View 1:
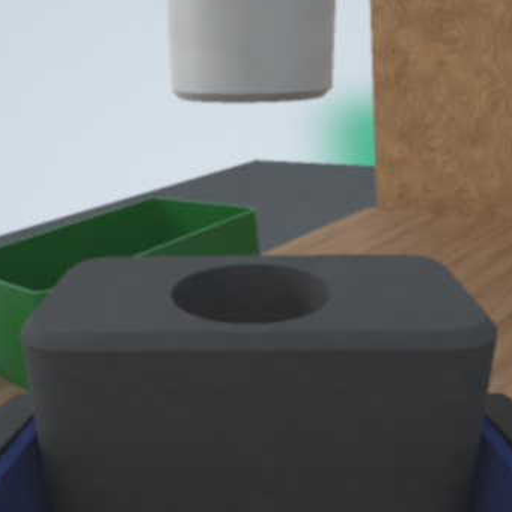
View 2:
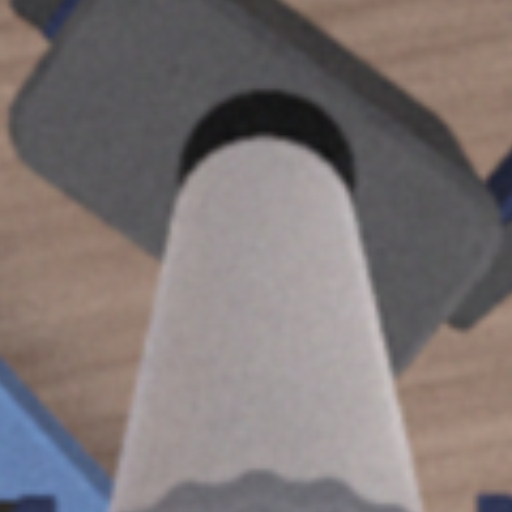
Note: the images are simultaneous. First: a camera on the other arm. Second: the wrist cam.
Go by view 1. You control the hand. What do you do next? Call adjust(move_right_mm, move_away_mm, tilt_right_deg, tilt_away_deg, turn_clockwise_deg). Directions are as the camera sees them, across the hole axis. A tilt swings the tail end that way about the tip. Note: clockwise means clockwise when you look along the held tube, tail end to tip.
adjust(-0.2, -0.4, 0, 0, 0)
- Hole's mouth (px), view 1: (250, 290)
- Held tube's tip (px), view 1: (251, 96)
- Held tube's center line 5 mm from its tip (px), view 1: (250, 50)
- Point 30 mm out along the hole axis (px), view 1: (248, 49)
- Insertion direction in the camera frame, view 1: [0.02, 0.92, 0.40]
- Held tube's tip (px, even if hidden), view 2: (263, 226)
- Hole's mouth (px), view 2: (266, 178)
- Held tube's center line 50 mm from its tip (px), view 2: (264, 368)
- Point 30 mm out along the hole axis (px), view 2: (267, 235)
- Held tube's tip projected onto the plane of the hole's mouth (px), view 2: (262, 179)
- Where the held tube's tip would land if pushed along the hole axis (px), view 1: (252, 289)
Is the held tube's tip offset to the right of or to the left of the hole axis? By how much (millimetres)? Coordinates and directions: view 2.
Left, 0.4 mm
